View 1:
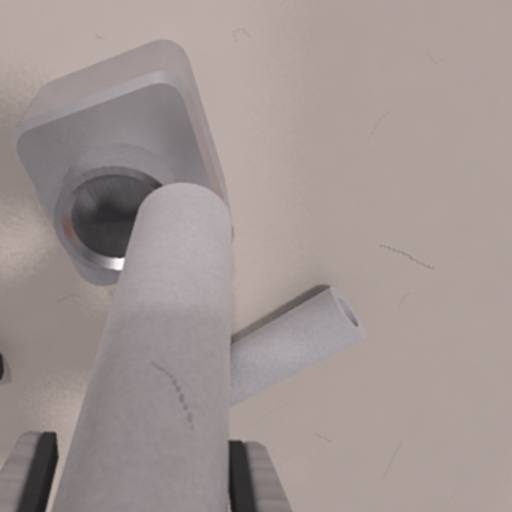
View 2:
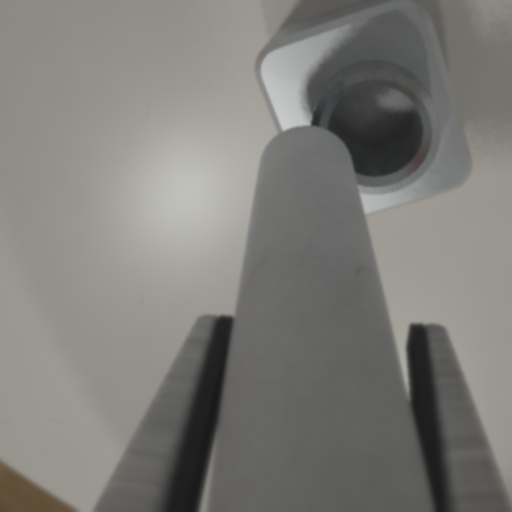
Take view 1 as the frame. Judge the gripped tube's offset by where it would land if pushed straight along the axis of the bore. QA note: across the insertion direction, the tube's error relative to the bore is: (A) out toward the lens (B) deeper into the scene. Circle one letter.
A
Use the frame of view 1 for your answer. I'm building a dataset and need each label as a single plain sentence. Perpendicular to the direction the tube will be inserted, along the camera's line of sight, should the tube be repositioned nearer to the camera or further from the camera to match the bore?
It should be repositioned further from the camera.
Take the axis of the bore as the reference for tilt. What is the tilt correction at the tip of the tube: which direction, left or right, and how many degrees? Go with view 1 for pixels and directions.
Left, 5.3°
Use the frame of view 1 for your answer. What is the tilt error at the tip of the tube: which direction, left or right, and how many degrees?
Right, 5.3°
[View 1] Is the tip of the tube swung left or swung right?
It's swung right.
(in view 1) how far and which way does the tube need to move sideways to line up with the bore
12.5 mm left
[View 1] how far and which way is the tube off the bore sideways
12.5 mm right
